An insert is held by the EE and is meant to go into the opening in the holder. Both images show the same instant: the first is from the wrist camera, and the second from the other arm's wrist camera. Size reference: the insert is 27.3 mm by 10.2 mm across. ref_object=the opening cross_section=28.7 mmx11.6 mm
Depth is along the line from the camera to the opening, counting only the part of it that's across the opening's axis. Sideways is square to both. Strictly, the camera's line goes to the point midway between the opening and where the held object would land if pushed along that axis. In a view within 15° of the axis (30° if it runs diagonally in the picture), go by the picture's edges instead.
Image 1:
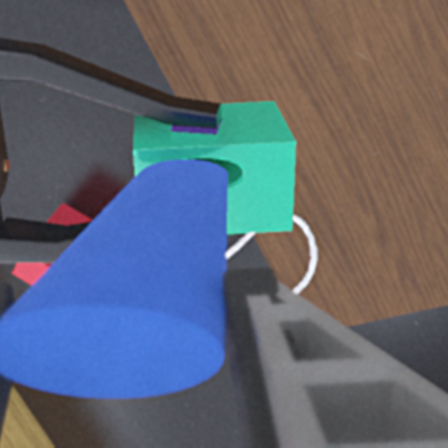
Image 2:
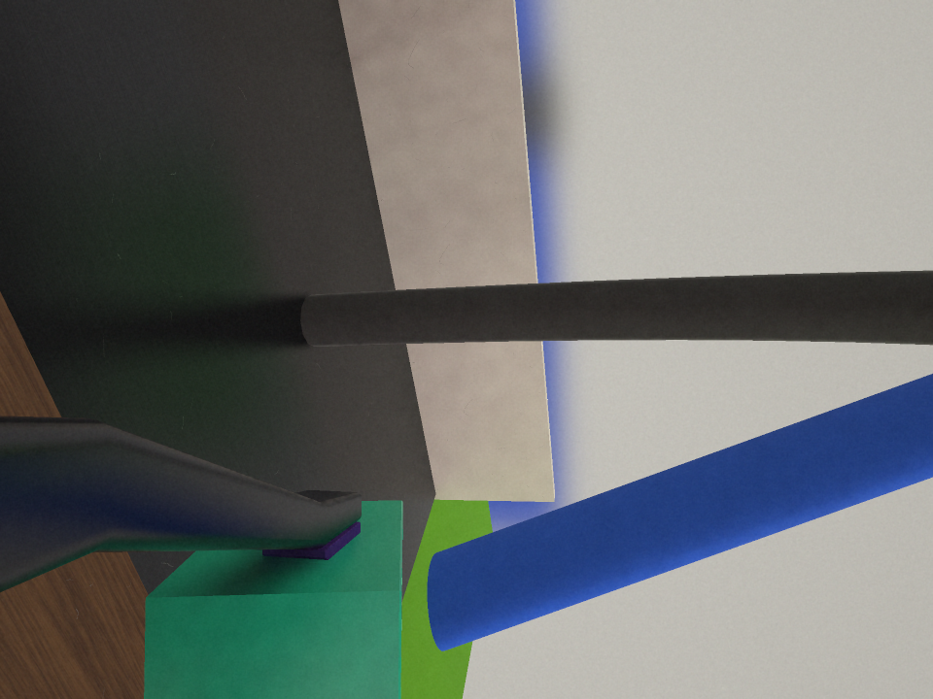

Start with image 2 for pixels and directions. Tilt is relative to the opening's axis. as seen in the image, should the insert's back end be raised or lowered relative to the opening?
it should be lowered.
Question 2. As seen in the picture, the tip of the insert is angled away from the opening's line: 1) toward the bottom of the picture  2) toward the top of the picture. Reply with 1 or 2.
1
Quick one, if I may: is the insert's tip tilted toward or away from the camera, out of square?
Away
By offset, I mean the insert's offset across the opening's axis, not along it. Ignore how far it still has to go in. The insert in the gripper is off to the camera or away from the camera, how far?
To the camera, 5.9 mm.
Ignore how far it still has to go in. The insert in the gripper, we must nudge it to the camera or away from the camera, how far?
Away from the camera, 5.9 mm.
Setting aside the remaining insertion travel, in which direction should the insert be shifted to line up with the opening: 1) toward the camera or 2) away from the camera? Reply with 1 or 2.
2
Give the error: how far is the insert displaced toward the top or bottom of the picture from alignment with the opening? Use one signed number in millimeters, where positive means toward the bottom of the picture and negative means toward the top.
-1.5 mm
